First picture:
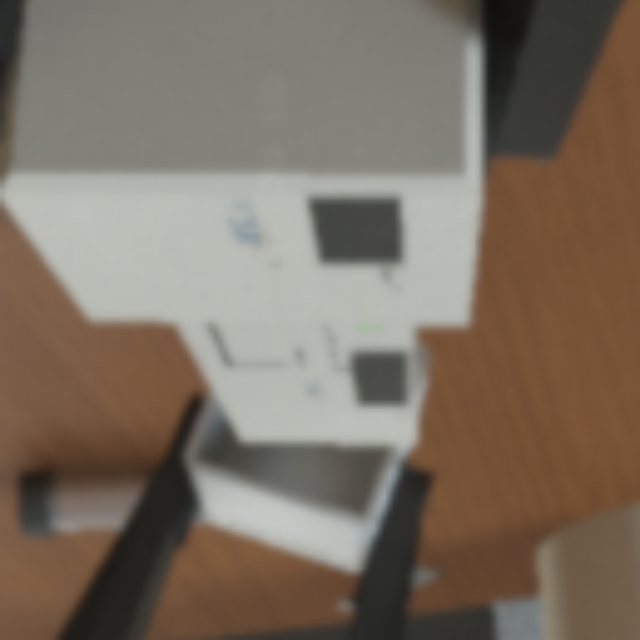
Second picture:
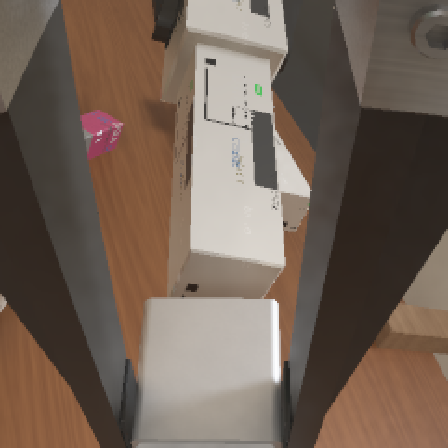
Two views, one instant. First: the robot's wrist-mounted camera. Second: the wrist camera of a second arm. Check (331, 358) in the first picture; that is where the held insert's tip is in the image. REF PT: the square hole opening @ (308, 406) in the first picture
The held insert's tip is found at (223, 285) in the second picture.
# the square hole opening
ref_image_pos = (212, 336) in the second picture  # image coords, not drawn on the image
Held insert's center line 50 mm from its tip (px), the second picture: (222, 140)
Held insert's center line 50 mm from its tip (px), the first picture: (306, 248)
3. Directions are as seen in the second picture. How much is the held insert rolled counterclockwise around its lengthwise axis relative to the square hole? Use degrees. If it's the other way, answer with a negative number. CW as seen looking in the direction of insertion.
17.7
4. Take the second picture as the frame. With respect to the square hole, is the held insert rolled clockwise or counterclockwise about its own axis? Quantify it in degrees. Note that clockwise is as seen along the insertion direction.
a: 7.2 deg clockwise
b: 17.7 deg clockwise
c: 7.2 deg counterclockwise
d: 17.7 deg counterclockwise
d
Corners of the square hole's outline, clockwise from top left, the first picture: (254, 297), (421, 353), (364, 518), (193, 459)
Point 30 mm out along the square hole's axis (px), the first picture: (306, 343)
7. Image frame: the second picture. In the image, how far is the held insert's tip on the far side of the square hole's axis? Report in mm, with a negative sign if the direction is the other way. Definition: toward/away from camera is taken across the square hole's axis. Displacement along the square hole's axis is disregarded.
2.8
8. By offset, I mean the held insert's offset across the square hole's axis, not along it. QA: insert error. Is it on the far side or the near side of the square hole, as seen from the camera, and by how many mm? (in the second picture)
Far side, 2.8 mm
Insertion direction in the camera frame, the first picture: [-0.03, 0.34, 0.94]
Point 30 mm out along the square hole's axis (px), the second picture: (215, 234)
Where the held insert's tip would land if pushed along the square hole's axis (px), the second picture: (222, 343)
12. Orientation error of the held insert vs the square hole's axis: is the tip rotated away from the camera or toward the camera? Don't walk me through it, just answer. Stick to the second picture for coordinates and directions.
Away
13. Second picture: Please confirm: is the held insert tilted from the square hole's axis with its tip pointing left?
No
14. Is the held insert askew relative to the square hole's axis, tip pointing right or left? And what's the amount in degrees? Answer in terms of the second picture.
Right, 1.8 deg
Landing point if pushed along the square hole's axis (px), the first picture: (330, 392)
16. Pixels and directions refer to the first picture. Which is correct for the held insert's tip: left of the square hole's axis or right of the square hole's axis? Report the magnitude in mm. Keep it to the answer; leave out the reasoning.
Right, 3.0 mm
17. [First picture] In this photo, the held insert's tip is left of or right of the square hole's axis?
Right
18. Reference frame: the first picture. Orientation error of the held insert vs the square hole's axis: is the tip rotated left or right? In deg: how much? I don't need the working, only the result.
Right, 3.0 deg
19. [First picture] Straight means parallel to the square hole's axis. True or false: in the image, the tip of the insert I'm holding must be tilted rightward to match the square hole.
False
